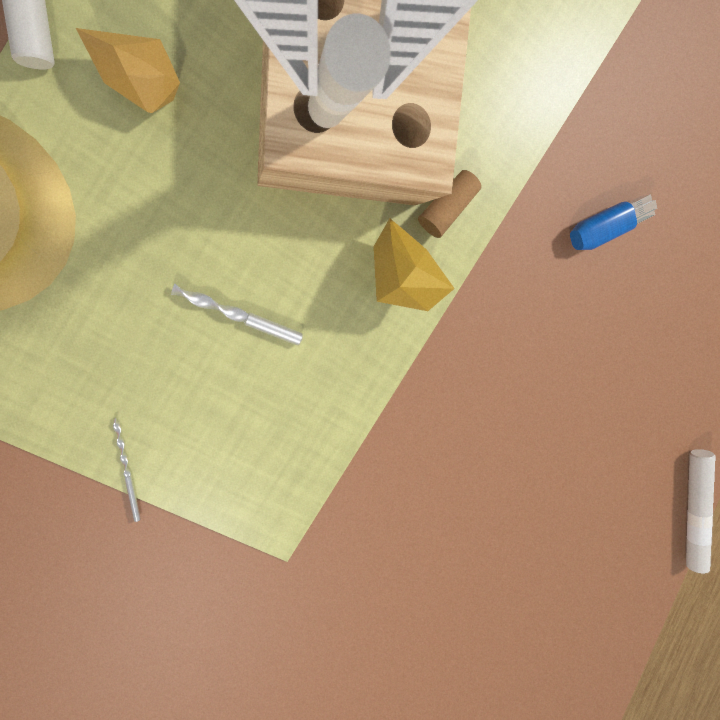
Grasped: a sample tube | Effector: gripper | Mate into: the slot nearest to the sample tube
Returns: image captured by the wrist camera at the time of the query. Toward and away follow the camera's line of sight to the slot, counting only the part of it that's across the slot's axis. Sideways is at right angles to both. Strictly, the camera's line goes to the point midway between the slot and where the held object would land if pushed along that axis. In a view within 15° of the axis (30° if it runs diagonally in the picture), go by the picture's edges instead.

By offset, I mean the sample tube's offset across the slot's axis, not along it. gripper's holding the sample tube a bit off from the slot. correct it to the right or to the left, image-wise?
to the left
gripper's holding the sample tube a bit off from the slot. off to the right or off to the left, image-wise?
to the right
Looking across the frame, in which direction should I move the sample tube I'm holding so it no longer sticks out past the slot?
To the left.
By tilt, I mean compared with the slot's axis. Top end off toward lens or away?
toward
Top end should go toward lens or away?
away
